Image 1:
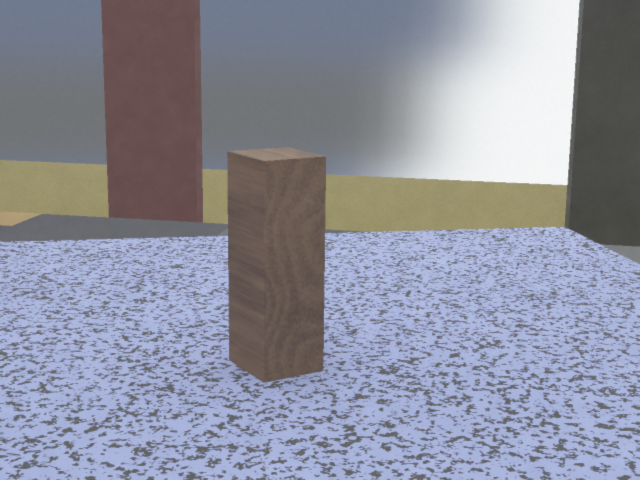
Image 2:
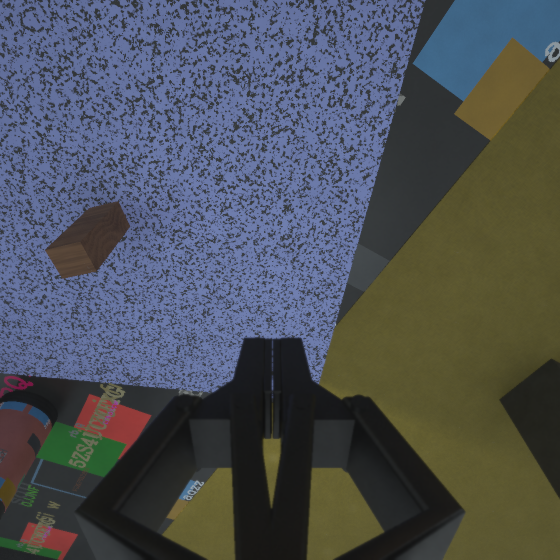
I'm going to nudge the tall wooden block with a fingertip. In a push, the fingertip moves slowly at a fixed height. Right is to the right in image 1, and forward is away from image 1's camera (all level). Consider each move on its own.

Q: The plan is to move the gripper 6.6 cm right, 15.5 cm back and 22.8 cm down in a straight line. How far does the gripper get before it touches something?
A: About 19.7 cm

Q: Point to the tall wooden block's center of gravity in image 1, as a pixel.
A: [275, 262]

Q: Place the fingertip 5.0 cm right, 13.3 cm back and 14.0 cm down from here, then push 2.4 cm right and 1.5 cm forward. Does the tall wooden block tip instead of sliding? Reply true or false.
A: true
